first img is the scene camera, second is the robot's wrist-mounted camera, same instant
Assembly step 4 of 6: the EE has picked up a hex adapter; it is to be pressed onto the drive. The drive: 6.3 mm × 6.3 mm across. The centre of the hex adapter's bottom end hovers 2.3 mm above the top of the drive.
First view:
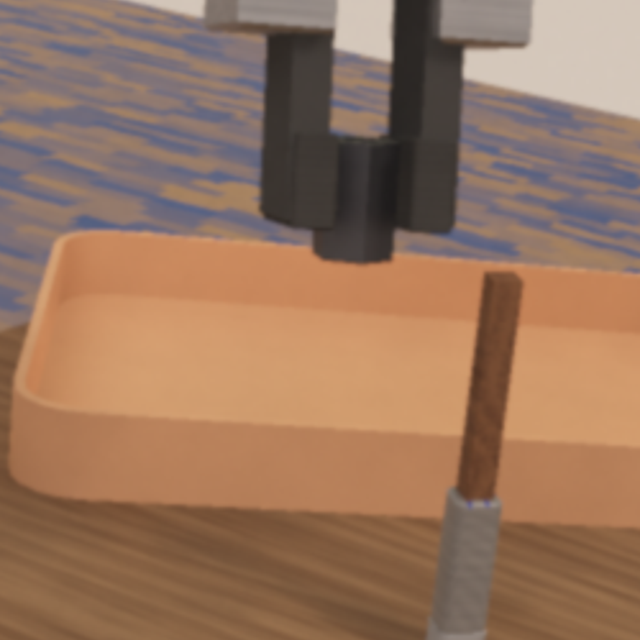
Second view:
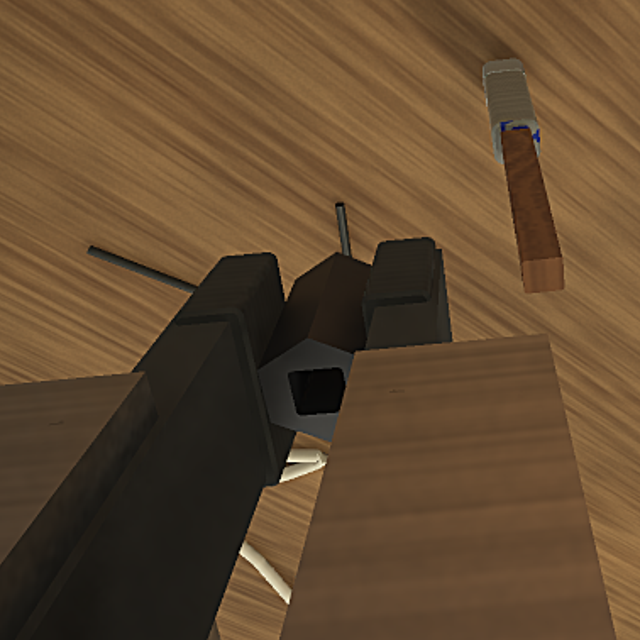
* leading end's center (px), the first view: (352, 257)
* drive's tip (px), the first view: (504, 276)
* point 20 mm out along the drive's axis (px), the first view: (517, 176)
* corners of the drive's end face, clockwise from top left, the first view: (483, 270), (513, 271), (524, 281), (494, 280)
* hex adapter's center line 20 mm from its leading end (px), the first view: (358, 152)
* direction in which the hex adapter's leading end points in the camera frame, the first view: [-0.08, 0.98, 0.16]
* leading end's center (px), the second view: (345, 297)
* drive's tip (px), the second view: (543, 275)
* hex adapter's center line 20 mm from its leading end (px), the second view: (322, 379)
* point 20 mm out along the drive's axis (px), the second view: (562, 367)
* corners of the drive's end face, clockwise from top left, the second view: (521, 261), (562, 256), (564, 289), (524, 294)
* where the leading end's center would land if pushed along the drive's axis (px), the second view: (347, 287)
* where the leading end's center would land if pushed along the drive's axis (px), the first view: (350, 269)
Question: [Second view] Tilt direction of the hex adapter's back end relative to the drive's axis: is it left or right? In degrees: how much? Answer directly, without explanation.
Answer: left, 1.4°
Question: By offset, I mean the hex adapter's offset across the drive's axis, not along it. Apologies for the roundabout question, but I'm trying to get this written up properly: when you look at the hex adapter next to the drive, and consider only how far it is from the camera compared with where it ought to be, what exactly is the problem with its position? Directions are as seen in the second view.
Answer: It's too far from the camera
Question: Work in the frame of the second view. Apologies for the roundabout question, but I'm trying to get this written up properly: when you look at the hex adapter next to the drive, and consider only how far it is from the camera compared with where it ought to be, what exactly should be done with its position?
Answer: Move it closer to the camera
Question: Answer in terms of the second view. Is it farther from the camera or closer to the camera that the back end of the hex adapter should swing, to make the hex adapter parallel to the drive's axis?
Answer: farther
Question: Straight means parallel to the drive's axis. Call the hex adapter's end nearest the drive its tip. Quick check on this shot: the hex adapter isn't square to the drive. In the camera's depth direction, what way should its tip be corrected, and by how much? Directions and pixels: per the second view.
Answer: Toward the camera, 7.4°
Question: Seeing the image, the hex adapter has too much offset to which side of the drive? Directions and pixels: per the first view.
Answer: The left
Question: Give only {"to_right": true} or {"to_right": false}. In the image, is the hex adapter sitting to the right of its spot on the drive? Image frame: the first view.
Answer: {"to_right": false}
